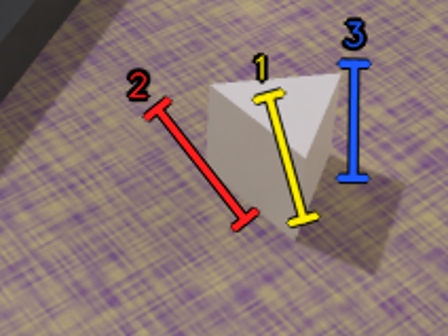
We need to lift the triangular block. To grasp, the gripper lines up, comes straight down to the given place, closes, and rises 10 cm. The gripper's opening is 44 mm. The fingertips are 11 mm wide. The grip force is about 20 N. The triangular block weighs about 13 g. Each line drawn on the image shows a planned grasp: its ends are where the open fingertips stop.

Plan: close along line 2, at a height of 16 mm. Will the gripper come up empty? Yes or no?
Yes
